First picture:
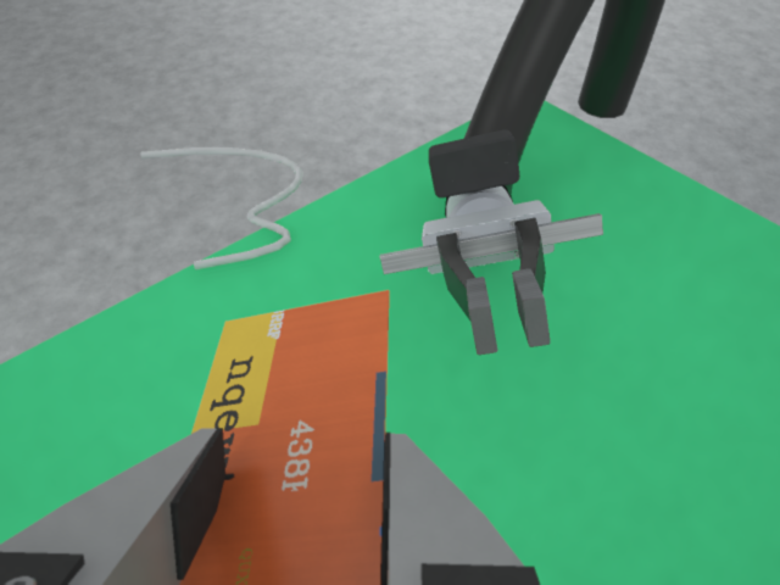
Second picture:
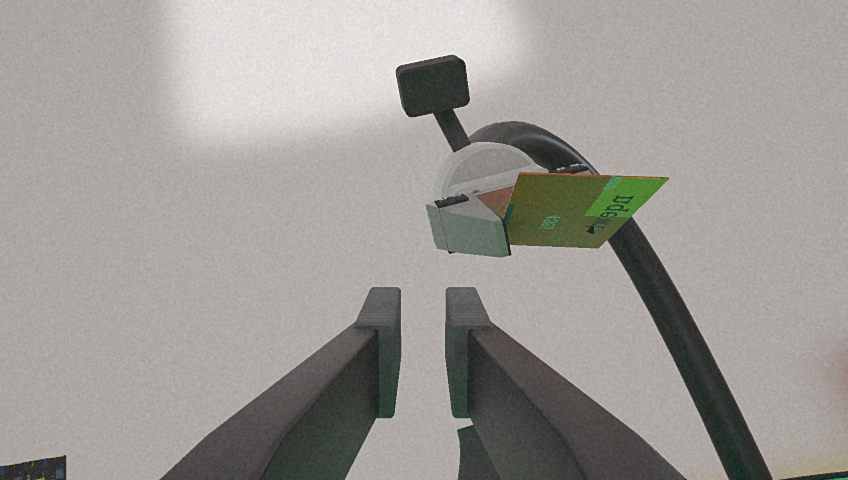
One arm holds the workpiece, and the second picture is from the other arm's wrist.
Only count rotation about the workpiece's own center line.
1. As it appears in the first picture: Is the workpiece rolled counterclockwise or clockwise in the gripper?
Counterclockwise
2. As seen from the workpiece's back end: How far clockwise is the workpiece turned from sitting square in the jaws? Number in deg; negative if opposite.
-18
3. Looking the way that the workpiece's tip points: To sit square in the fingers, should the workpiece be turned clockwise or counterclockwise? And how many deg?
18 degrees clockwise
